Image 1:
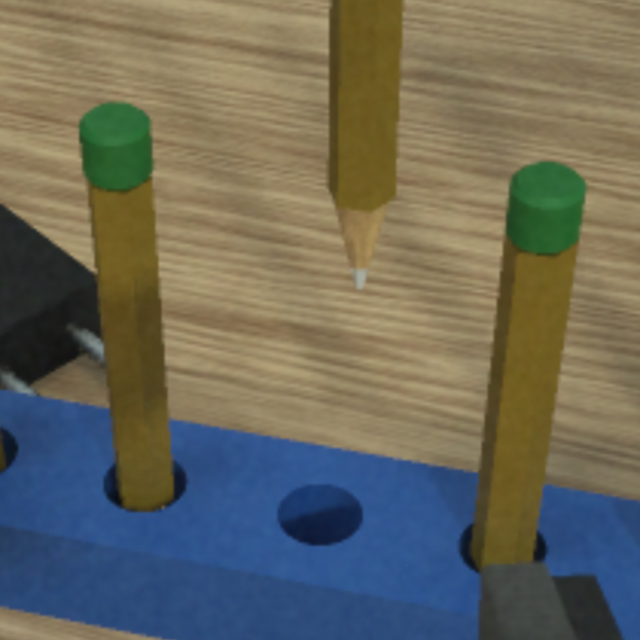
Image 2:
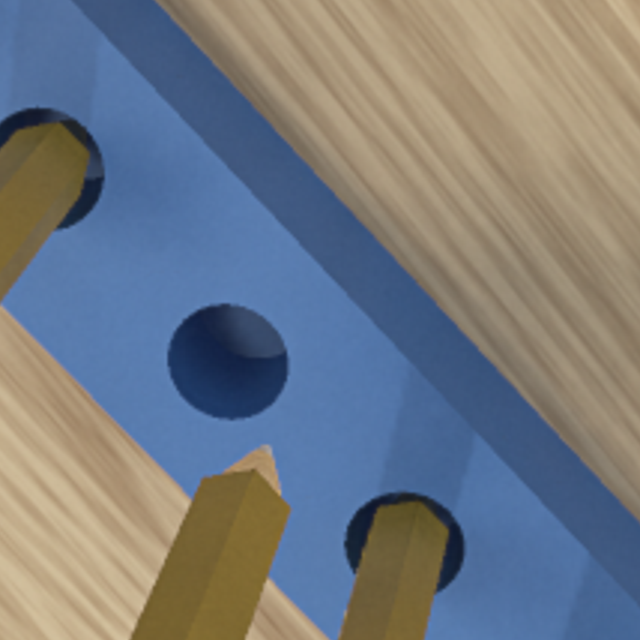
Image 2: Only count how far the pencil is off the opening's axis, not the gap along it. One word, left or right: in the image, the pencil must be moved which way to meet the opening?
left
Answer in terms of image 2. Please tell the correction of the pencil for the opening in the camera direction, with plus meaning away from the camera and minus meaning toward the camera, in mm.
+10.8 mm
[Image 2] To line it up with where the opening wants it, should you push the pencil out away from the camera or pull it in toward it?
Push out
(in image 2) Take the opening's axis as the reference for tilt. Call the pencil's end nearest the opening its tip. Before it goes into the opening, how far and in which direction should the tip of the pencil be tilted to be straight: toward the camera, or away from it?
2° toward the camera
